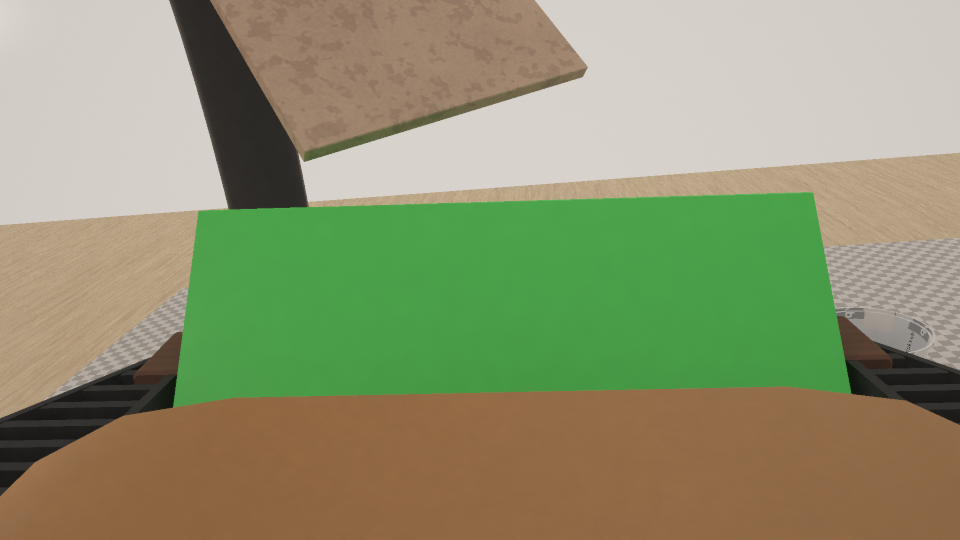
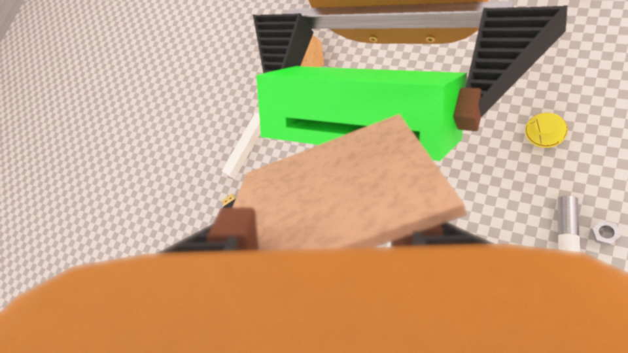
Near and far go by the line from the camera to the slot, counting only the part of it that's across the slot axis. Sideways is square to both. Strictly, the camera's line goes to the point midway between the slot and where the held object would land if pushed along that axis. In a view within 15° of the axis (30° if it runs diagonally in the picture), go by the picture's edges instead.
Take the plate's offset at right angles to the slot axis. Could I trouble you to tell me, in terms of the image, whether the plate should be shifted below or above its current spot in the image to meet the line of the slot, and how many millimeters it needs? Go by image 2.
Above, 2 mm
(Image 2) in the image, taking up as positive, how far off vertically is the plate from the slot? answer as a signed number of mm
-2 mm
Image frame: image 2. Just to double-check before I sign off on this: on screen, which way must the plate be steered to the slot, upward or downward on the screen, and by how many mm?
Upward, 2 mm
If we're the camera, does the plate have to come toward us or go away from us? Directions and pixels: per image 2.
away from us
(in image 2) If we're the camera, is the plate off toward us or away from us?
toward us
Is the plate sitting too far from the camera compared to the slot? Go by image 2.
No
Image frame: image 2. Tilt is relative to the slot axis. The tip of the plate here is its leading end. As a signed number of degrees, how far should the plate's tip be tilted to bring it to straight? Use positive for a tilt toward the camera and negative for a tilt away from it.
+26°
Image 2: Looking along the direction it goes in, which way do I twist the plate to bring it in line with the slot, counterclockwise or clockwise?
Twist it 20° clockwise.
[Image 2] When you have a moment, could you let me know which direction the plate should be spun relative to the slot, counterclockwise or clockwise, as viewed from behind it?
Clockwise
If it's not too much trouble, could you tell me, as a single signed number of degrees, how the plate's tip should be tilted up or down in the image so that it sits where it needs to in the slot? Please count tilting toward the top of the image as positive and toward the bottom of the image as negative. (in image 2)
-16°
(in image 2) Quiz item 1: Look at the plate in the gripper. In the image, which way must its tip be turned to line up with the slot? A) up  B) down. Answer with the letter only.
B
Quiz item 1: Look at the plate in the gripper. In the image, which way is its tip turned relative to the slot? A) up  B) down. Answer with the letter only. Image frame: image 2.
A
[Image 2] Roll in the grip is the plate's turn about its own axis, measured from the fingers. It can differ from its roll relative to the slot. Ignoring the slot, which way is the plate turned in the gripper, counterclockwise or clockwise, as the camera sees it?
It's turned counterclockwise in the gripper.
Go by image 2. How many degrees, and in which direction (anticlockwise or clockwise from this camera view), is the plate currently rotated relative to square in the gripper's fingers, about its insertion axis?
20°, anticlockwise
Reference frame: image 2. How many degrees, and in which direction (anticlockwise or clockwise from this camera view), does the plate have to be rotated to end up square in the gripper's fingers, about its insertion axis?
20°, clockwise
